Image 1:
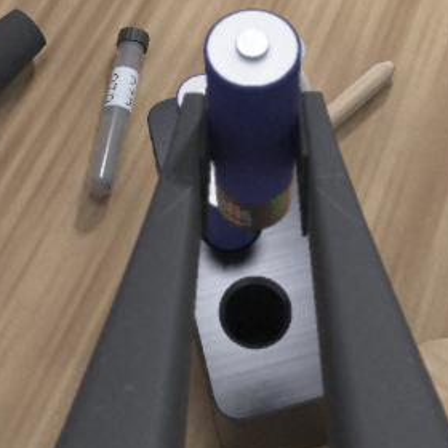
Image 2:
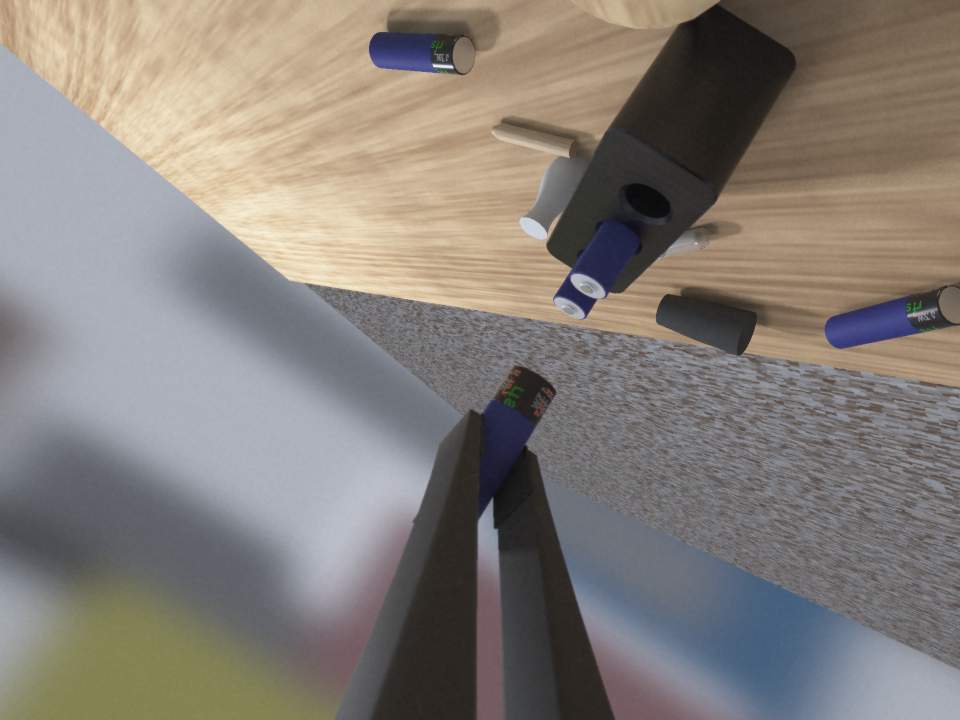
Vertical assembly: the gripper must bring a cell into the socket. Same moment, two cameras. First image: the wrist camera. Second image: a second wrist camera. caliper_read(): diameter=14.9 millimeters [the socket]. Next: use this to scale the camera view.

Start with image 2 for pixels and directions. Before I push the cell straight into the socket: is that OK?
Yes. It's lined up and straight, so push it straight in.
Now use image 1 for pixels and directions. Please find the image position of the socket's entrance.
(255, 311)
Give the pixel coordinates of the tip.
(254, 194)
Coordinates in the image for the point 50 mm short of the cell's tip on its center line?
(252, 47)
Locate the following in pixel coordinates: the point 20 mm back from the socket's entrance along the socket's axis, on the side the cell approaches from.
(255, 281)
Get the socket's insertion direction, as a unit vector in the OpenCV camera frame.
[0.02, 0.60, 0.80]
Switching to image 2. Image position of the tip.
(534, 379)
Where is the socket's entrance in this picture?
(645, 204)
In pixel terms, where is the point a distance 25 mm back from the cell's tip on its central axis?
(486, 455)
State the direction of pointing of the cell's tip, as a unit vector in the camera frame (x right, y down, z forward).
[0.54, -0.81, 0.24]
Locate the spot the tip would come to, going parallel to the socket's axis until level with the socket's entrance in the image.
(645, 204)
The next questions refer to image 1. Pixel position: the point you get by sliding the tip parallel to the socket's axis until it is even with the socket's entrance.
(255, 311)
